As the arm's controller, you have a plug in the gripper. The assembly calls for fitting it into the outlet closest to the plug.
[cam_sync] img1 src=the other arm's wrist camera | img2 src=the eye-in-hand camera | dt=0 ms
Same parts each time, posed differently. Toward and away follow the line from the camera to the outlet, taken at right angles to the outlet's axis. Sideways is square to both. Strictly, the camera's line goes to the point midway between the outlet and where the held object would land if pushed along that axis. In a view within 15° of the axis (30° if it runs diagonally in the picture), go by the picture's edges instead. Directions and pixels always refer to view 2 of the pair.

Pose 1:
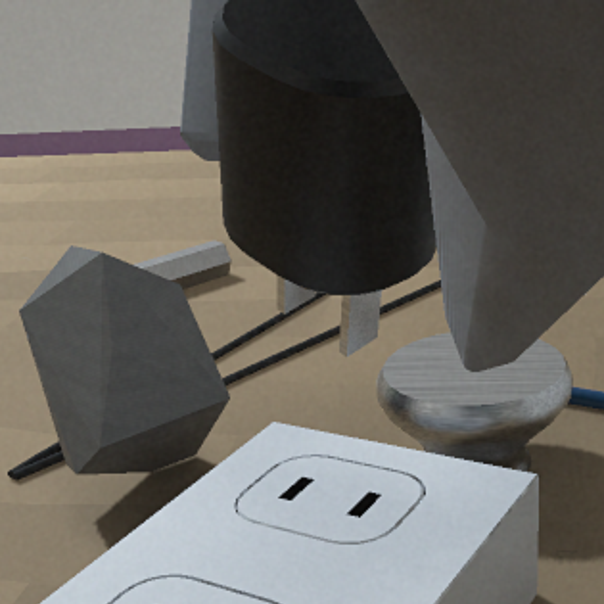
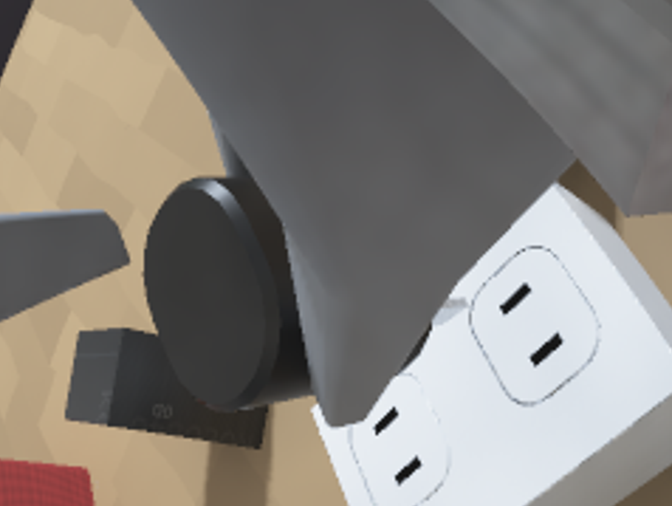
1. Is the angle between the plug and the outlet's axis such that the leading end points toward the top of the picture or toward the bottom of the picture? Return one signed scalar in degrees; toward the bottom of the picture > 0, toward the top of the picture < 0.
-18
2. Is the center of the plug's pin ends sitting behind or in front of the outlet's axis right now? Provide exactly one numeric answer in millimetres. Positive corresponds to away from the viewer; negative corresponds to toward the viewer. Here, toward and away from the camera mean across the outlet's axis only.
-2.3
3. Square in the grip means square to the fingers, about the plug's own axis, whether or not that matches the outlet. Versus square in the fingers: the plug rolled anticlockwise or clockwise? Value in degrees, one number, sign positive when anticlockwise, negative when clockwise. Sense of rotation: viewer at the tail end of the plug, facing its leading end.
-16
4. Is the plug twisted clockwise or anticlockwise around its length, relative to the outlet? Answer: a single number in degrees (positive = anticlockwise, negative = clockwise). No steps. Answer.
-14

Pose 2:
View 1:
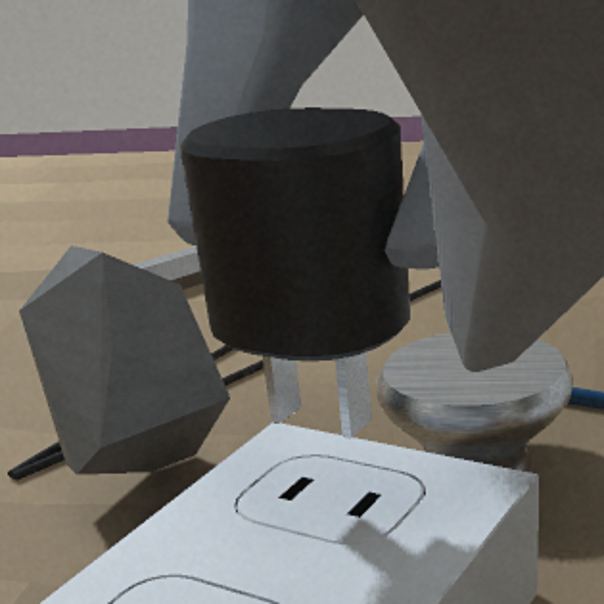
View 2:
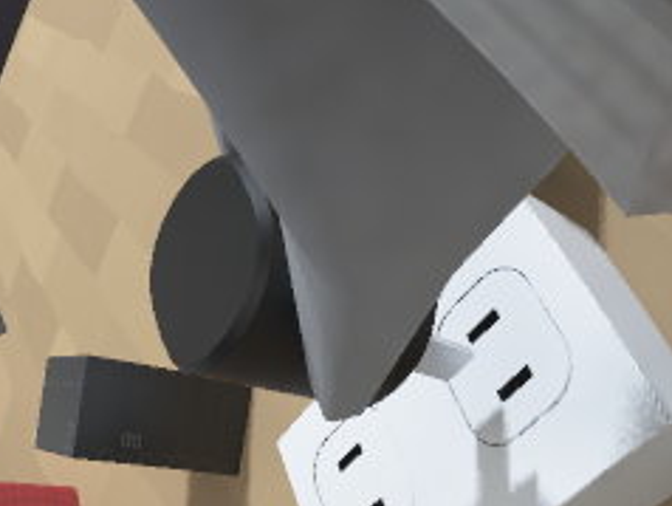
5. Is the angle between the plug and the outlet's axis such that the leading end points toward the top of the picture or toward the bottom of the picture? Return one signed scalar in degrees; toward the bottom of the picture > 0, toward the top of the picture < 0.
0
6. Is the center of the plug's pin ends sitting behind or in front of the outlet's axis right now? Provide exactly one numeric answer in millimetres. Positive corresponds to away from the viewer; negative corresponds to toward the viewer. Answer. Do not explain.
0.0
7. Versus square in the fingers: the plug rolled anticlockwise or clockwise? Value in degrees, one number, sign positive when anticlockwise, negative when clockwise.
0
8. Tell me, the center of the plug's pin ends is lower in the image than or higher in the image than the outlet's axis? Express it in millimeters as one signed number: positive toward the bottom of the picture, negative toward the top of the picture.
0.0
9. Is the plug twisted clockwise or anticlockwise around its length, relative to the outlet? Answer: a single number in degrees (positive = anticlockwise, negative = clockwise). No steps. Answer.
0

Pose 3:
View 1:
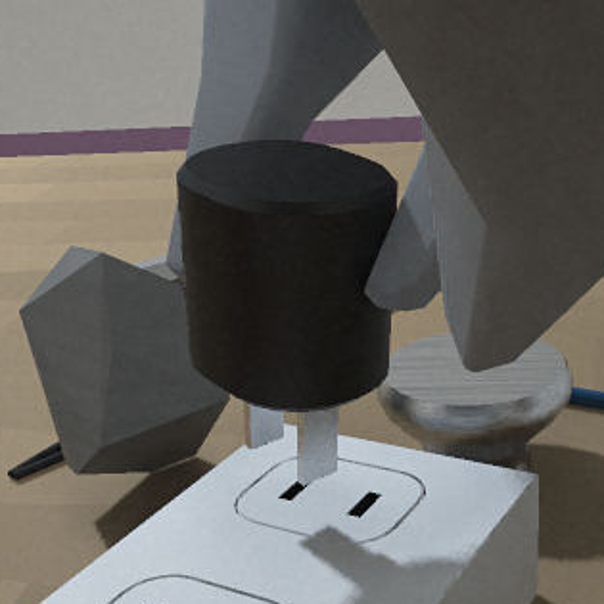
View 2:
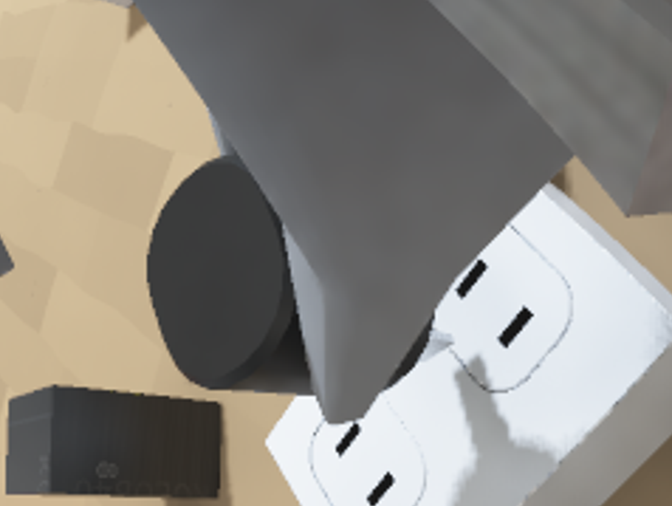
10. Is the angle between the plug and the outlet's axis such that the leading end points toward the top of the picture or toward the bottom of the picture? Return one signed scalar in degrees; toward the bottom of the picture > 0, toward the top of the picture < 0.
-2
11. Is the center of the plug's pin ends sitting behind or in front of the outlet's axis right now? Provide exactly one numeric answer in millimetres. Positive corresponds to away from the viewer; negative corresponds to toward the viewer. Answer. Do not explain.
4.3
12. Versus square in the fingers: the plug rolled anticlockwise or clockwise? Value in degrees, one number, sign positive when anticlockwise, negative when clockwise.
-10
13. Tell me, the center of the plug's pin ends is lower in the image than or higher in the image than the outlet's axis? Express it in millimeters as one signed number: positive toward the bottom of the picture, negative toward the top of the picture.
5.5
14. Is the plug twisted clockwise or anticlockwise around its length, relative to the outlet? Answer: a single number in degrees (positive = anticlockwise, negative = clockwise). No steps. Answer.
-19

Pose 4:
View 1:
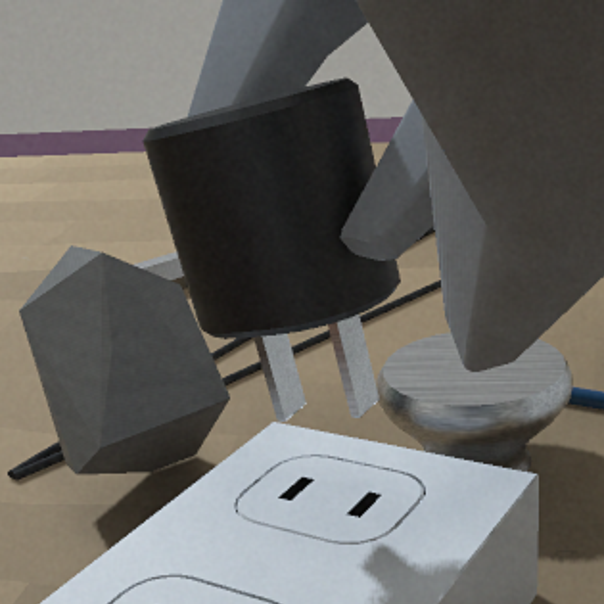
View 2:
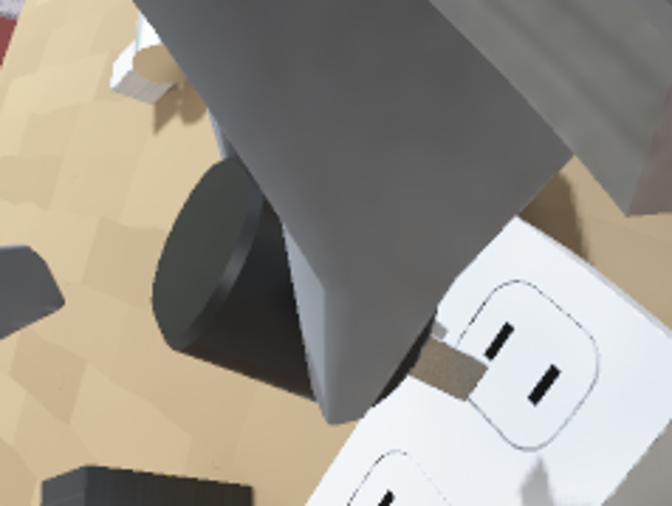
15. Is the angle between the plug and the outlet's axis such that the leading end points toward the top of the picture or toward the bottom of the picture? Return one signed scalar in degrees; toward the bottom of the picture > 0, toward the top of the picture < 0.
5
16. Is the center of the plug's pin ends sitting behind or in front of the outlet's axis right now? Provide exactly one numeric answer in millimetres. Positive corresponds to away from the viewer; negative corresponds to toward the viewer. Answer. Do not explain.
-2.3
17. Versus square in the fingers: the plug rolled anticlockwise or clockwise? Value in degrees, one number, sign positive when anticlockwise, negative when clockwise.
19
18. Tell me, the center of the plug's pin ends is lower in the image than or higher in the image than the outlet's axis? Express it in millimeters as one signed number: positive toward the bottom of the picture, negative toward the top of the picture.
3.8
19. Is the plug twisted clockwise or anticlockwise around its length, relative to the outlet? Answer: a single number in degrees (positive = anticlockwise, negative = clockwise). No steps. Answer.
4

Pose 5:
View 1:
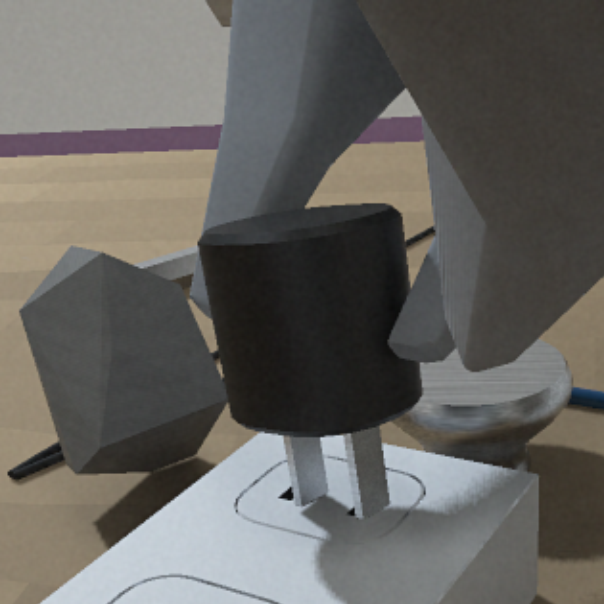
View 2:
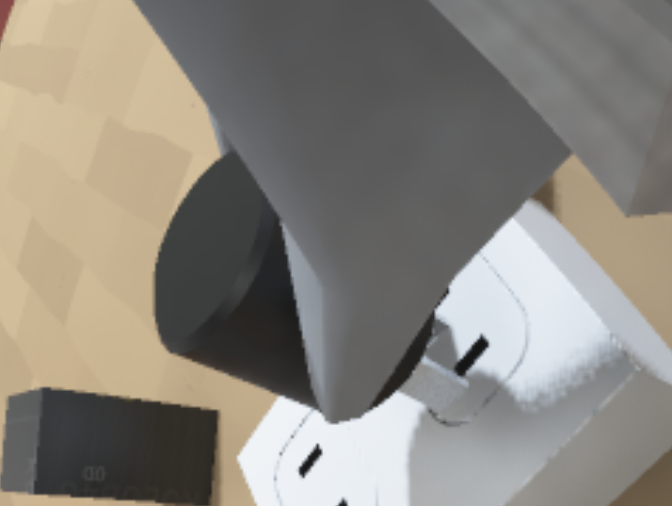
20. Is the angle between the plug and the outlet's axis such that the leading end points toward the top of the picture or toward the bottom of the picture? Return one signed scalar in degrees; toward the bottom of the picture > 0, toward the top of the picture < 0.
10
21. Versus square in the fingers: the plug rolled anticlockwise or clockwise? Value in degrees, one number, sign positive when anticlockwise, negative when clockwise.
-5
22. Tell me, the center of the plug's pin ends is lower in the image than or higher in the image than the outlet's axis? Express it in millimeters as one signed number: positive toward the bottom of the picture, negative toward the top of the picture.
5.7
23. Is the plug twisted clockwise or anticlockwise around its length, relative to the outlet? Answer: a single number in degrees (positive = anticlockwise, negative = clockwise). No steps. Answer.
-10

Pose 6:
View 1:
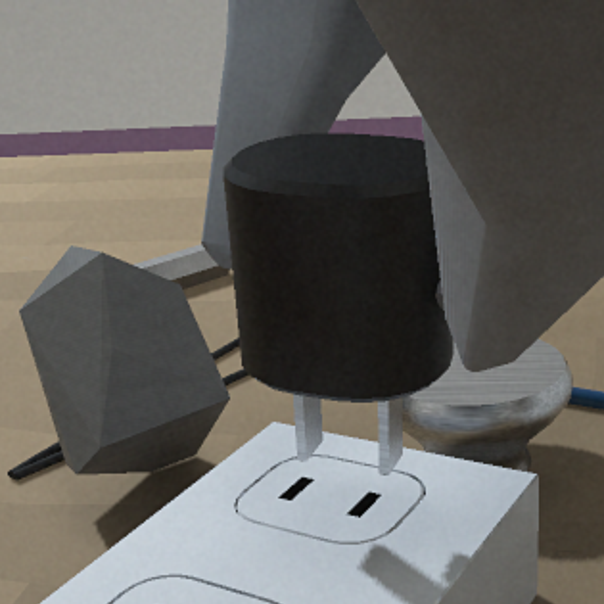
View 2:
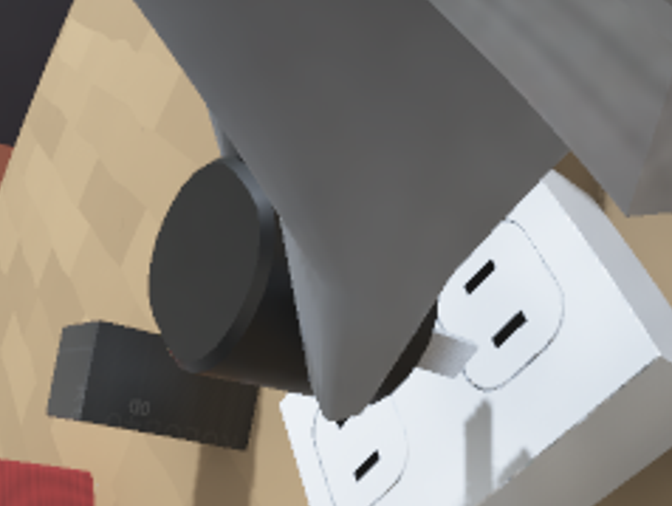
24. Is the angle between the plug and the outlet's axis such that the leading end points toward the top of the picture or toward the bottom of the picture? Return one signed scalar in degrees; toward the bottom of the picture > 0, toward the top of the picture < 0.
-2
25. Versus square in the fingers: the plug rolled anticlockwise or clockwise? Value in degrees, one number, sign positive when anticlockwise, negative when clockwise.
9
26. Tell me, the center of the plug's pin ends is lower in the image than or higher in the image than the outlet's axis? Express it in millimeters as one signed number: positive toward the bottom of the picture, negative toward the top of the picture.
8.0
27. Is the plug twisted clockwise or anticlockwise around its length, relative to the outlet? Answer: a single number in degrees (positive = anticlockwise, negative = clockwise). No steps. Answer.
9
